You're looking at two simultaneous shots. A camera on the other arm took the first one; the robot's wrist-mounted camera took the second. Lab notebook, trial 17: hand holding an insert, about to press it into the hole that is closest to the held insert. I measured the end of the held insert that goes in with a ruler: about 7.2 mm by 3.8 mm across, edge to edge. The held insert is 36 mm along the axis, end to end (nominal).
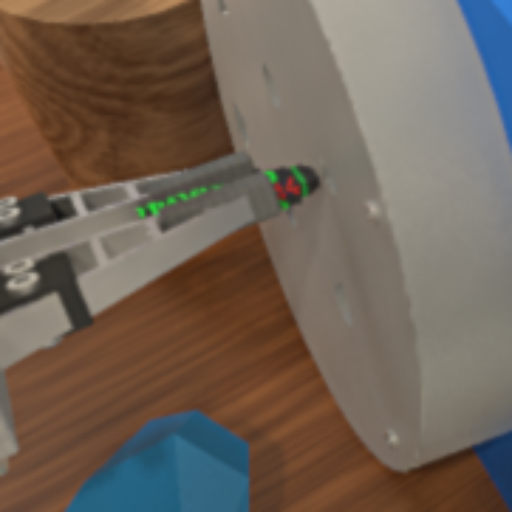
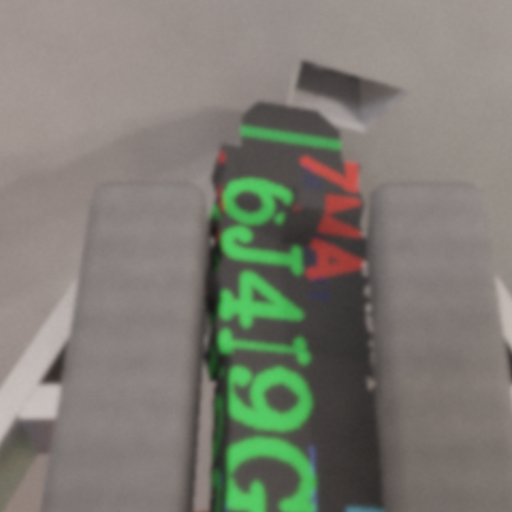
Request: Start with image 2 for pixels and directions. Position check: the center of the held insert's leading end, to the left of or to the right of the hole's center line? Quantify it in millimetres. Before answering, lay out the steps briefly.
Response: Tip at [283, 116], hole at [340, 99]
Gap along the axis ≈ 1.4 mm
Pushed straight in, it lands at [283, 102]
Its miss has a component of 56.9 px left
Scale that way ≈ 13.37 px/mm
Offset = 56.9 / 13.37 = 4.3 mm
=> Left, 4.3 mm
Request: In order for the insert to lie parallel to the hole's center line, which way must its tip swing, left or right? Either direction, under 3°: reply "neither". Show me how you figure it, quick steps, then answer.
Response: Tip at [283, 116]
20 mm back along its center line: [291, 364]
If it were straight, that would be at [291, 364]
The difference has a component of 0.0 px right
At about 16.81 px/mm, that's 0.0 / 16.81 = 0.0 mm
Its tail end leans asin(0.0 / 20) = 0° that way
=> neither
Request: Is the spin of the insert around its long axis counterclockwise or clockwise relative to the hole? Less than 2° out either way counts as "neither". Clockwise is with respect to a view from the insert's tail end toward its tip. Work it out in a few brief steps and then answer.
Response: Across its tip, its midline runs from [254, 111] to [312, 120]
Matched to the hole, that would run from [255, 108] to [311, 123]
So it's rolled about 9° counterclockwise
=> Counterclockwise
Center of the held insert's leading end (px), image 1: [316, 177]
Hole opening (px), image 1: [329, 179]
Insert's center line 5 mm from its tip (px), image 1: [293, 184]
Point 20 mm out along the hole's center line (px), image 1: [234, 208]
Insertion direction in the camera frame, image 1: [0.89, -0.31, 0.33]
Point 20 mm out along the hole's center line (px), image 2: [360, 339]
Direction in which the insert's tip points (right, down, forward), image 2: [-0.03, -0.70, 0.71]
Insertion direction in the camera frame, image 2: [-0.03, -0.70, 0.71]
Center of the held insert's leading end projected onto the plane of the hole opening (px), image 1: [323, 175]
